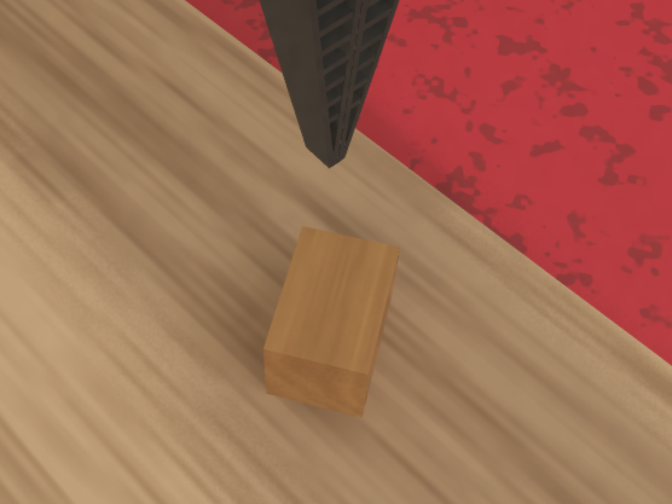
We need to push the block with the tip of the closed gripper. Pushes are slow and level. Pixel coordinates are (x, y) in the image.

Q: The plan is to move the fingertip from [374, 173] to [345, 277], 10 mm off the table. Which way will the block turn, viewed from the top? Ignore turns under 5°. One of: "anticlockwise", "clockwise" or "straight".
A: straight
